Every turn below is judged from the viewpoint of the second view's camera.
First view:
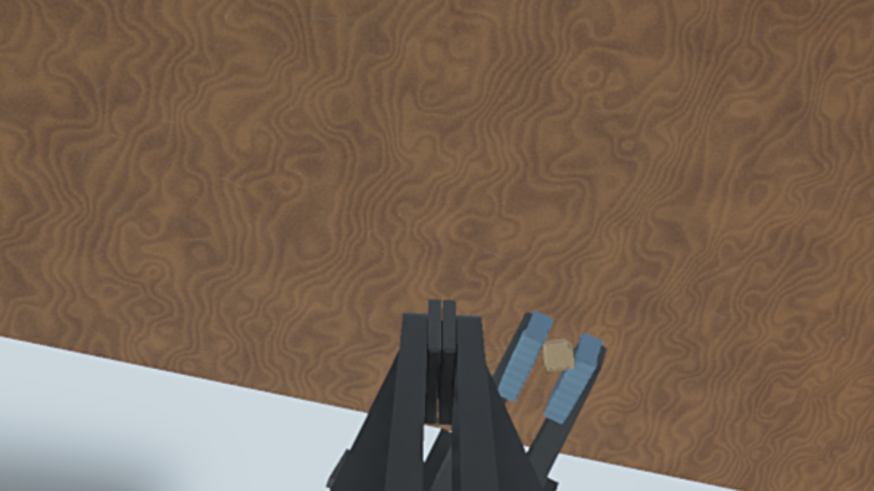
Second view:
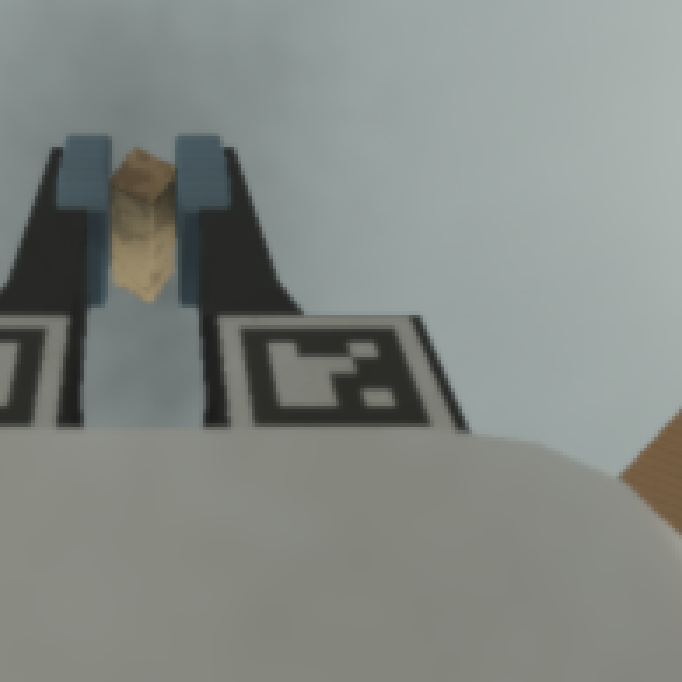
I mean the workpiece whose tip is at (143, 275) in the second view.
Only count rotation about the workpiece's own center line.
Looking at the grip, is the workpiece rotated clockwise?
yes

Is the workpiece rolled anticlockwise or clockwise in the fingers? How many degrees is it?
clockwise, 31 degrees

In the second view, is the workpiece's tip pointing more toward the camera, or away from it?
away
